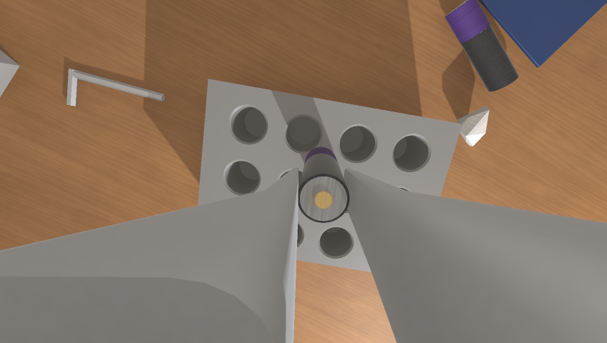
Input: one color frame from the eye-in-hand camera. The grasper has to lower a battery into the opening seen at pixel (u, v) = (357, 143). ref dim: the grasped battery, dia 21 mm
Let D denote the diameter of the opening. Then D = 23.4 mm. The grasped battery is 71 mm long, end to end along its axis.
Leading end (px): (320, 162)
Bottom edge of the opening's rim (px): (356, 161)
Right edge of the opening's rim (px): (375, 143)
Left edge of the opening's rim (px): (340, 143)
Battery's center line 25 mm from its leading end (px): (321, 171)
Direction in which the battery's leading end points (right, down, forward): [0.05, -0.24, 0.97]
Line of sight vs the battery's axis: 12 deg

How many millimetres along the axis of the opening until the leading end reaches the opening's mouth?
Unclear when looking along the axis: about 0 to 11 mm. A look from the side would help.
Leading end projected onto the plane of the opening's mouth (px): (320, 161)
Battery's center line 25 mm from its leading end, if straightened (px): (323, 171)

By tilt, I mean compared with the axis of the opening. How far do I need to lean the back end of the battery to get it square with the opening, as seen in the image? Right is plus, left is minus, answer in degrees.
2°

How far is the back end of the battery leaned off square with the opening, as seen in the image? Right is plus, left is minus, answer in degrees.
-2°

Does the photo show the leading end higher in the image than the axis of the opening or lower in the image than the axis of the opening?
Lower

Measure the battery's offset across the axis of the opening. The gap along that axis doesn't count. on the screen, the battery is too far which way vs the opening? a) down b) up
a

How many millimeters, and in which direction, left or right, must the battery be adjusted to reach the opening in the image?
24.3 mm, right

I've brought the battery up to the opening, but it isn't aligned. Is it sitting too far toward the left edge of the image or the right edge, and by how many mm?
The left edge, 24.3 mm
